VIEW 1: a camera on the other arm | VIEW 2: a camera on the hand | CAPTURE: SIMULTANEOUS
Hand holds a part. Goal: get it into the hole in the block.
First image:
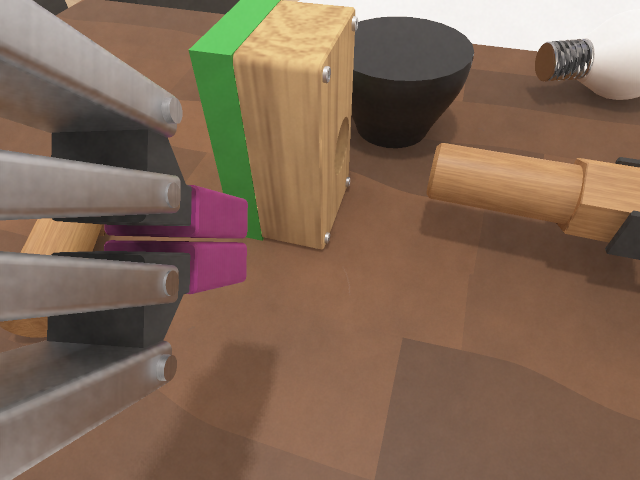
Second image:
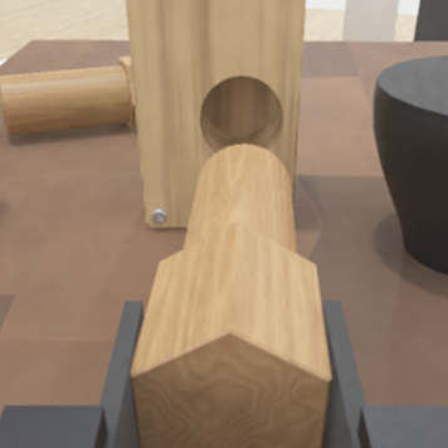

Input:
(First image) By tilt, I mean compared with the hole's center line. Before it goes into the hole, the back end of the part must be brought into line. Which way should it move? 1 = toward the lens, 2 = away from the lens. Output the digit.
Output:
2
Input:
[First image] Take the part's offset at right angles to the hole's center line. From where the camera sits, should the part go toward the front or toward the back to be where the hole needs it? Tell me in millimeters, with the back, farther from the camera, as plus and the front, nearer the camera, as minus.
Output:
-4 mm
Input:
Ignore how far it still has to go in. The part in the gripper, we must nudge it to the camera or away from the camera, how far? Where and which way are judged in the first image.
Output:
To the camera, 4 mm.
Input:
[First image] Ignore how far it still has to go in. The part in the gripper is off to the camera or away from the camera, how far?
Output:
Away from the camera, 4 mm.
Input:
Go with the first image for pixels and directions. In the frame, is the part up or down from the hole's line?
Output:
It's down from the line in the frame.
